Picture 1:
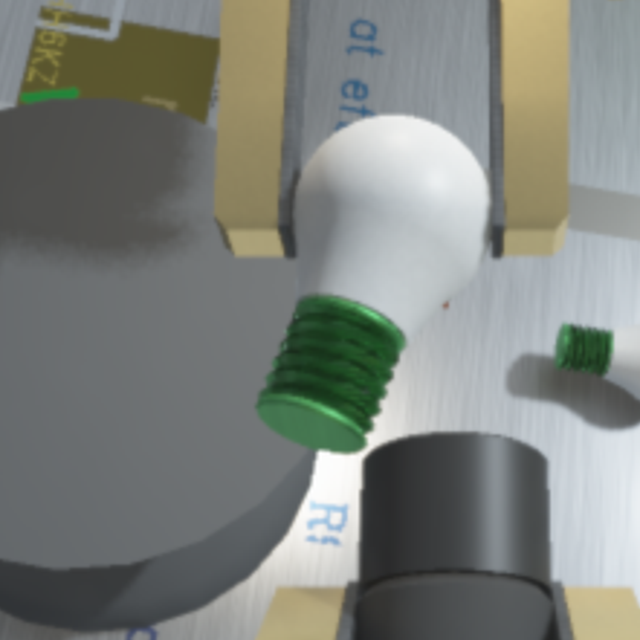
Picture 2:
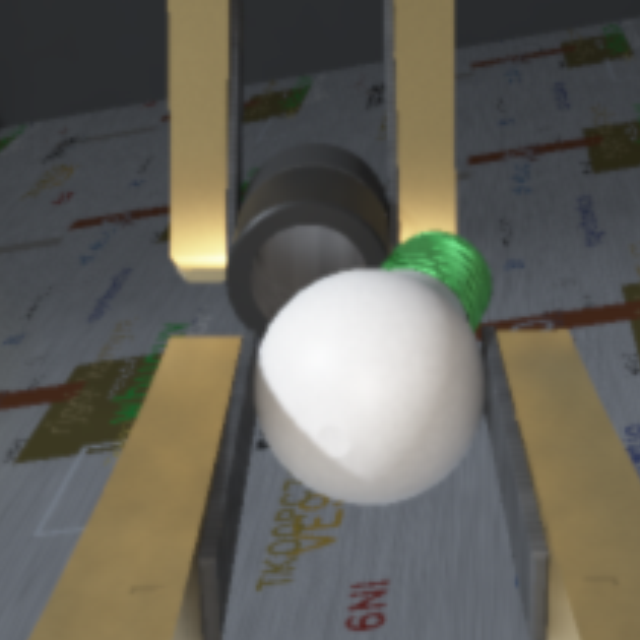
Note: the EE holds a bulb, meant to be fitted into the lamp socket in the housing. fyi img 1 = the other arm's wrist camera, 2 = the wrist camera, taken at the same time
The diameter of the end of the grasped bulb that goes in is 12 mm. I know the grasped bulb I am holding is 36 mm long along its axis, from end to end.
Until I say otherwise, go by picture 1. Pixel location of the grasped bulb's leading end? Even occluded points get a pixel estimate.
(309, 430)
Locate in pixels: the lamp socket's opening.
(454, 462)
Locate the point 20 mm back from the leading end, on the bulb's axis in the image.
(377, 259)
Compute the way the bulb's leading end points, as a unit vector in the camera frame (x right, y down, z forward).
[-0.31, 0.88, -0.37]
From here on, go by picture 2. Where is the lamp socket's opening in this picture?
(309, 280)
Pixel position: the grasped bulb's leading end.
(440, 279)
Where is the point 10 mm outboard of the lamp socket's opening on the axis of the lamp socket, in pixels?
(305, 316)
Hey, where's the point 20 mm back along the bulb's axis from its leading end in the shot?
(386, 360)
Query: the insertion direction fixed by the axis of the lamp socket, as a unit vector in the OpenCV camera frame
[-0.01, -0.30, 0.95]
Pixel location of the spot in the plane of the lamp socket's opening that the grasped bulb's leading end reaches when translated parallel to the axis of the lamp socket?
(438, 269)
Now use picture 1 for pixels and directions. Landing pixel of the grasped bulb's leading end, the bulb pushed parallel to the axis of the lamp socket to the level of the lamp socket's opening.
(308, 459)
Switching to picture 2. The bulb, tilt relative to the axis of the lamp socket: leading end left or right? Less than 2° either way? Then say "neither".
right
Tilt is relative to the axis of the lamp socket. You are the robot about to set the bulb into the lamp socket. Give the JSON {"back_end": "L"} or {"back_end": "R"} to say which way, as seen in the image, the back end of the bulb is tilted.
{"back_end": "L"}
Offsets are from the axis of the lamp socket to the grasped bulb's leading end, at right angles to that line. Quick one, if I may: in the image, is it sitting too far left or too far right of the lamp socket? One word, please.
right
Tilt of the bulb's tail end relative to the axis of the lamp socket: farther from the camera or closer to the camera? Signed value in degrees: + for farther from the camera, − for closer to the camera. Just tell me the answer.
1.1
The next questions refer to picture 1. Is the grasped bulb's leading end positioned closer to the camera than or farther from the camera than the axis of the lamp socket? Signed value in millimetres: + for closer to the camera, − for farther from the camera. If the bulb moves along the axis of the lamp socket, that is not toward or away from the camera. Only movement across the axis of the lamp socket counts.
0.1
